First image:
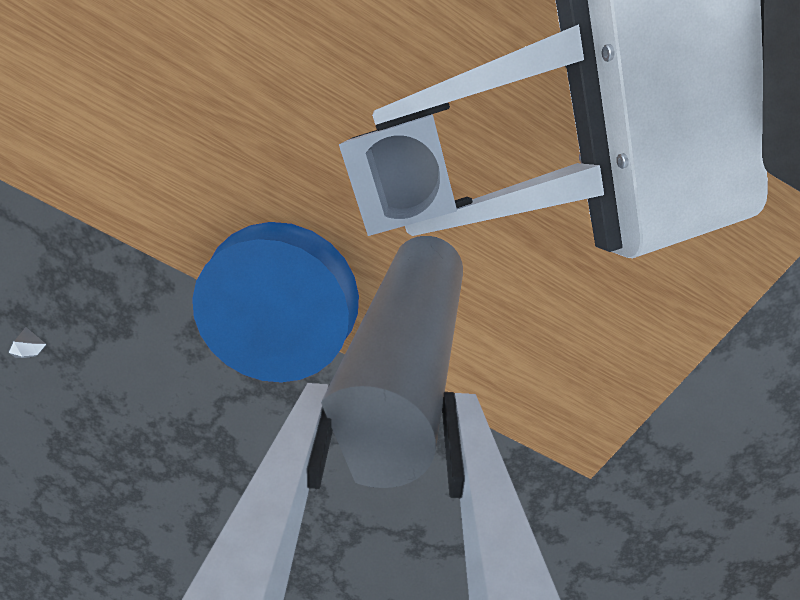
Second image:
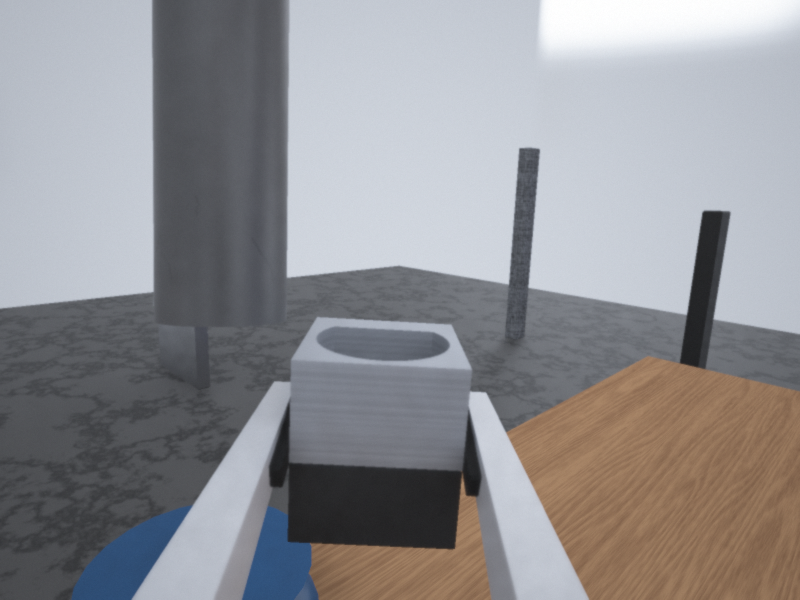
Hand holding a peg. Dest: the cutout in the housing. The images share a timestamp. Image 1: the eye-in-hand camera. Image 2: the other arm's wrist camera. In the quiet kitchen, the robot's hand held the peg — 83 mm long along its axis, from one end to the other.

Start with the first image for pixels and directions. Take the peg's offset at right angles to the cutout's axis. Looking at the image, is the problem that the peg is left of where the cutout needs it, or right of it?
It's right of it.

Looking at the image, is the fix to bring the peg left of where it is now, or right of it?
The fix is to bring it left.

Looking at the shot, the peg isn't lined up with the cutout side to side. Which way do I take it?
Left

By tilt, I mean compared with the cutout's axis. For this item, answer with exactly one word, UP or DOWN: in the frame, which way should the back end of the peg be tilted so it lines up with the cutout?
UP

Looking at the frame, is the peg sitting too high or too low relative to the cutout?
Too low

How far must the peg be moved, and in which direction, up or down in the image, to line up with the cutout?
29.1 mm up

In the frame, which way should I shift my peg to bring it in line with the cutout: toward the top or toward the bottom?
top

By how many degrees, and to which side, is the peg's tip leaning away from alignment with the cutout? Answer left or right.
7 degrees, right
